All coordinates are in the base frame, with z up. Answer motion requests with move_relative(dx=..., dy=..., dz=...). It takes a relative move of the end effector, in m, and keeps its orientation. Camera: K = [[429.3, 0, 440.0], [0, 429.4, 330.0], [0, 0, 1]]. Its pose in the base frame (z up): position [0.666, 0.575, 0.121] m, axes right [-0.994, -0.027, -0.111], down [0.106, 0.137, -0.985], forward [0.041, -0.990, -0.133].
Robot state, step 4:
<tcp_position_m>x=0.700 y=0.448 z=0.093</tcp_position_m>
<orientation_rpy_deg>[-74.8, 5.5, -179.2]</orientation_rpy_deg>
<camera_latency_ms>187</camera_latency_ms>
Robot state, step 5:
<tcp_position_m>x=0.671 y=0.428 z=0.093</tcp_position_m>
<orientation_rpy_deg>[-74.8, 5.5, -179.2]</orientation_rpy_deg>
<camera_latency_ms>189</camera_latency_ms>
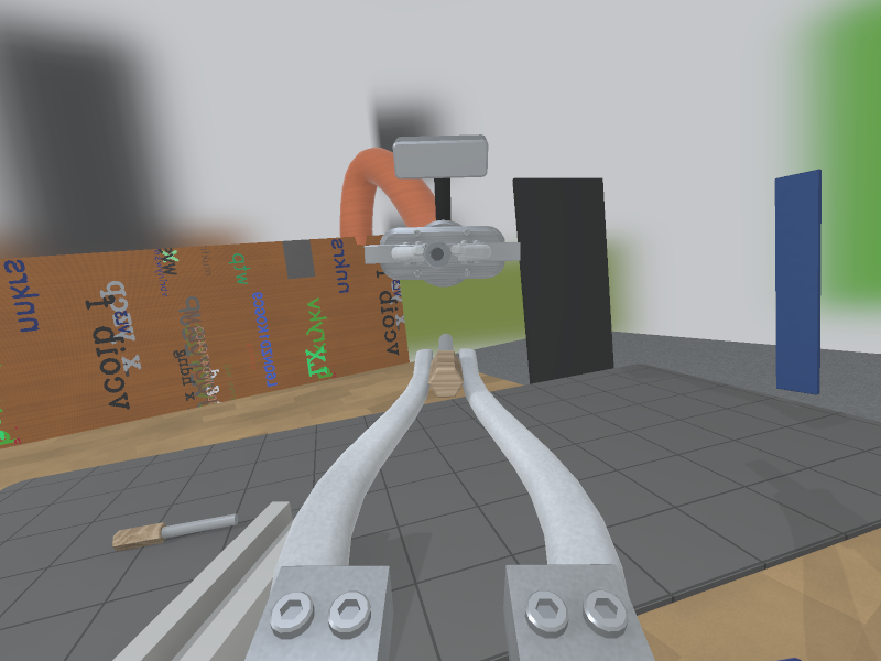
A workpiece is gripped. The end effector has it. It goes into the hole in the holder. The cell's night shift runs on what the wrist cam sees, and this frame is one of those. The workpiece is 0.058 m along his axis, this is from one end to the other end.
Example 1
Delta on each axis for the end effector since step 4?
x=-0.029 y=-0.020 z=0.000
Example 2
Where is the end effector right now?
x=0.671 y=0.428 z=0.093
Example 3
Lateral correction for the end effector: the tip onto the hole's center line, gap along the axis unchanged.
move_relative(dx=0.000, dy=0.001, dz=0.035)
